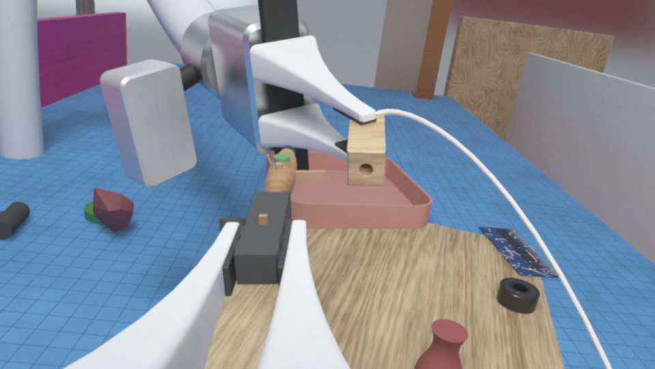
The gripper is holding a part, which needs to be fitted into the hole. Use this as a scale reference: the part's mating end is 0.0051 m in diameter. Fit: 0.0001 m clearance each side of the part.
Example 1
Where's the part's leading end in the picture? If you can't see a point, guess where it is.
x=288, y=151
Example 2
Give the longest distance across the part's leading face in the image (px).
11 px
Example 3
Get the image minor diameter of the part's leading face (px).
11 px
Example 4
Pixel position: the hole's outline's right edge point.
x=372, y=171
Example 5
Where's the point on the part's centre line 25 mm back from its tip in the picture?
x=281, y=175
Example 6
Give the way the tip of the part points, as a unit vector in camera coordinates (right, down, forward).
[0.01, -0.38, 0.93]
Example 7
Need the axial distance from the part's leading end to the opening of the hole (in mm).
2.7 mm
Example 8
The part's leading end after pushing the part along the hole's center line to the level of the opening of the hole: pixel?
x=289, y=147
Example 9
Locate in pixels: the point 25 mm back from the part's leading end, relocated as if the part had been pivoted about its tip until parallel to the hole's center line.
x=277, y=186
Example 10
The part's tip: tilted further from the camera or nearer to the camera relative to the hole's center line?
further
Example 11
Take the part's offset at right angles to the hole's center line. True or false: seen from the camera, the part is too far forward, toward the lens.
True
